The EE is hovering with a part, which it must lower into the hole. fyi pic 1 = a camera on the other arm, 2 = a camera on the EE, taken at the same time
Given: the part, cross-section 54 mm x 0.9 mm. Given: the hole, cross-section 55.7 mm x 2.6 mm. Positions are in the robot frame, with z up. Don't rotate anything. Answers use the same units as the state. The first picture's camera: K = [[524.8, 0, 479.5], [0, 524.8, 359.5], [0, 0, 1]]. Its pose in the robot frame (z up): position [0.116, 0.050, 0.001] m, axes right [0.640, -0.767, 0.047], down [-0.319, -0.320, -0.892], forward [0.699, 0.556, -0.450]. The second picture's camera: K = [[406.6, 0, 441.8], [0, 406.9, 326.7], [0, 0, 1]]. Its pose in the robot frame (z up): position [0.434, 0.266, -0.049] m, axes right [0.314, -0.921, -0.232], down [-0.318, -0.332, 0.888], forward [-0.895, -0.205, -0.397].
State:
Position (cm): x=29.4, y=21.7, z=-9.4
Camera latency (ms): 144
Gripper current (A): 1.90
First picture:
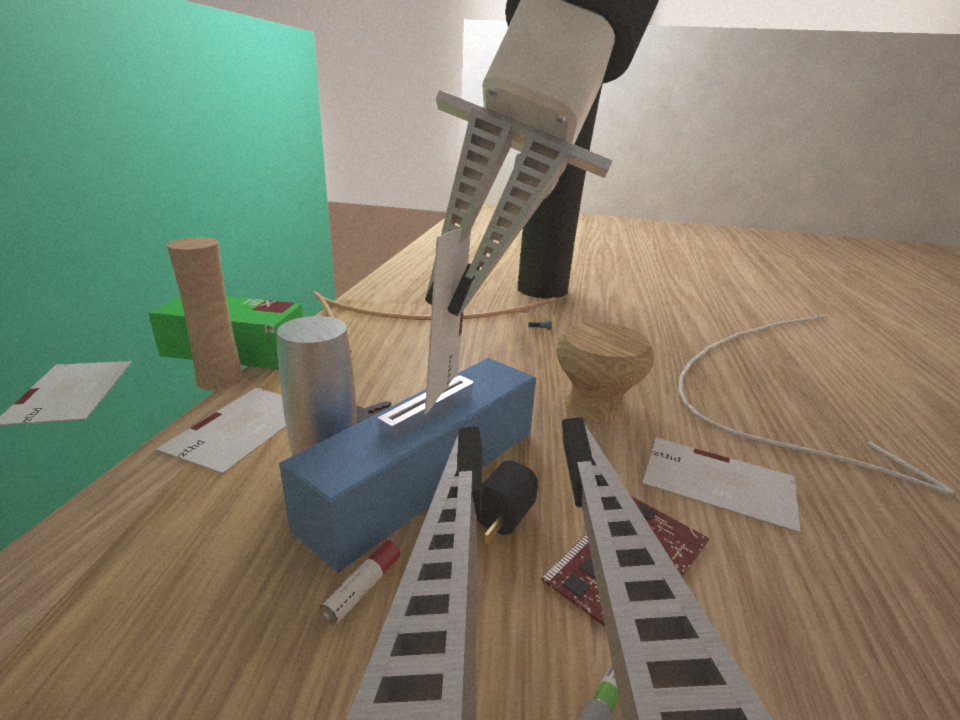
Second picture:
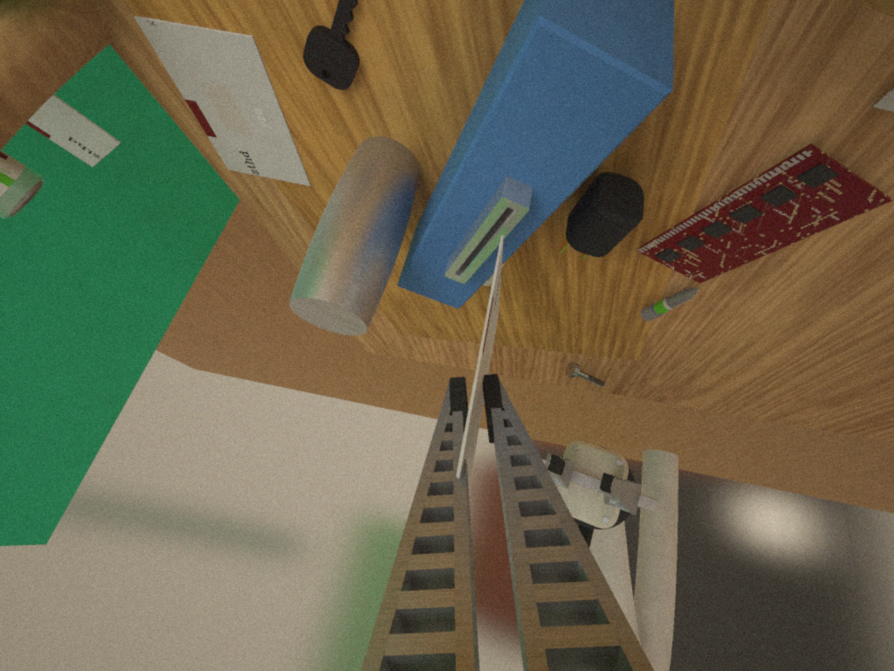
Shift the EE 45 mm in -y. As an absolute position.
x=29.4, y=17.2, z=-9.4
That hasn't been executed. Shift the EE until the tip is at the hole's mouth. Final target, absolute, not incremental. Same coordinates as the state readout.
x=29.6, y=22.9, z=-10.4
